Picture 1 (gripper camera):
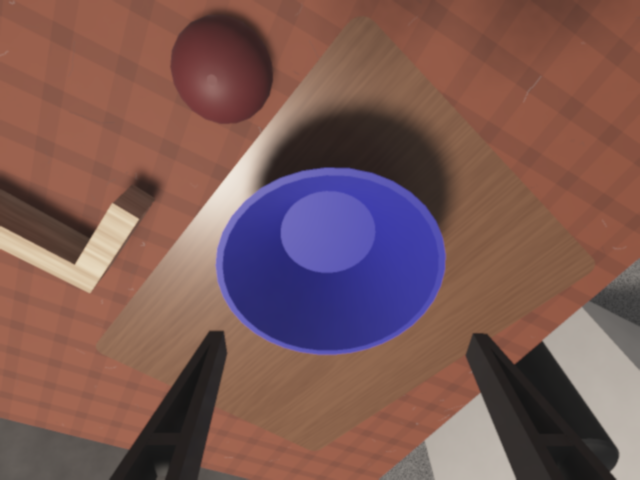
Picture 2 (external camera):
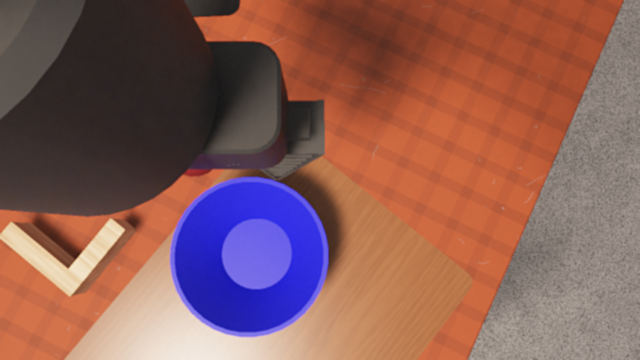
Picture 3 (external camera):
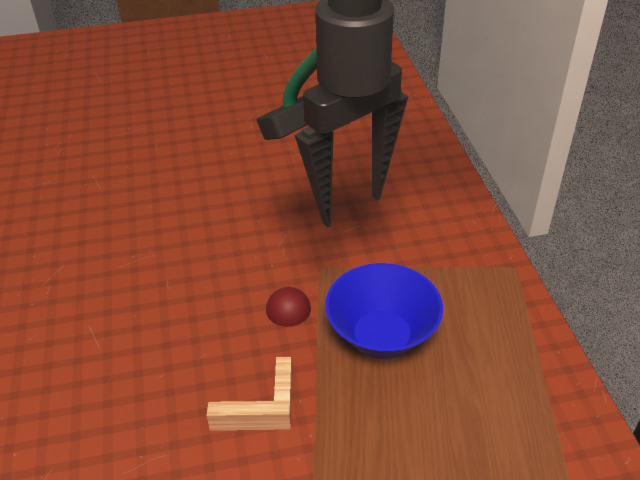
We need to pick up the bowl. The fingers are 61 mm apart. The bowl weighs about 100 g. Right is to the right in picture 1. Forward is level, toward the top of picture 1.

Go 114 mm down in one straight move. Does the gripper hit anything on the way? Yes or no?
Yes
